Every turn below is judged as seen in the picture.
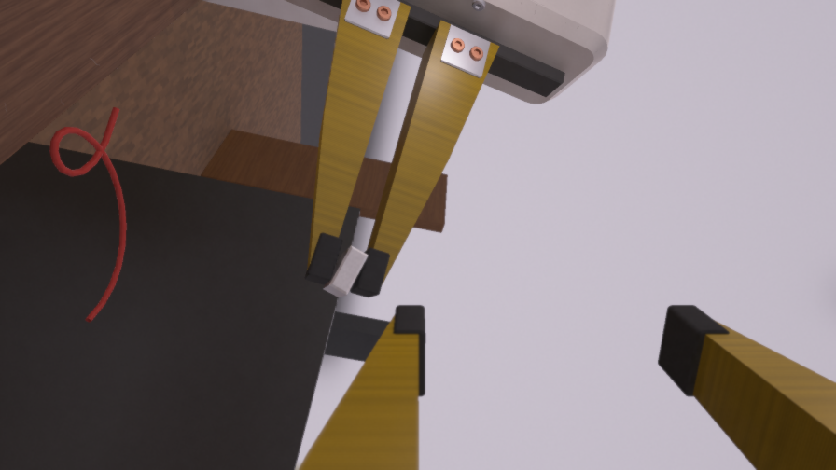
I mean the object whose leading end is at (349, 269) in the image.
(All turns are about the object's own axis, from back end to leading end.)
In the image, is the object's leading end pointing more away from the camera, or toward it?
toward

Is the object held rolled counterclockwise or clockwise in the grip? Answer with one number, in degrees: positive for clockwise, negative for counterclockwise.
12
